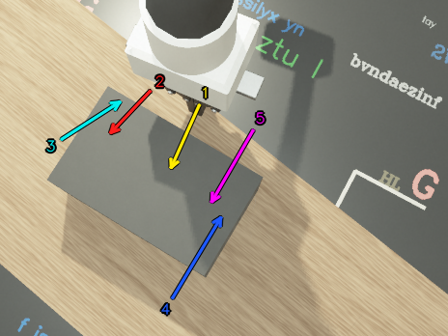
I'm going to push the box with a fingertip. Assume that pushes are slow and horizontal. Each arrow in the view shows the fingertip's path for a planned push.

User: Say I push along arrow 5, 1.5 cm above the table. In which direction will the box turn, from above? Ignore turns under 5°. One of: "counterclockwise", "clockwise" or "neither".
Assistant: clockwise
